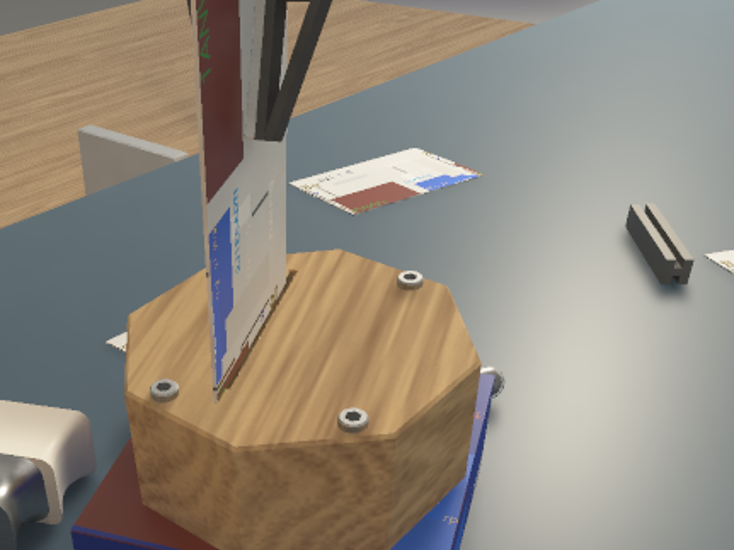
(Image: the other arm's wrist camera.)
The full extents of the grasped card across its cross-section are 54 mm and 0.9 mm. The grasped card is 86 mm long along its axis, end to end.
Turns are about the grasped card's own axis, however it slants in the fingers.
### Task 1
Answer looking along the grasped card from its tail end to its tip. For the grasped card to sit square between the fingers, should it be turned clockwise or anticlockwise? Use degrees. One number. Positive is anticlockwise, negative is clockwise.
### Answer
-2
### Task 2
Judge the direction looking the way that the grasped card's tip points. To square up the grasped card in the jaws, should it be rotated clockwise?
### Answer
yes
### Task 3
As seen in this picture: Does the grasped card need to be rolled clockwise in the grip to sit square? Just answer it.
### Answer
yes
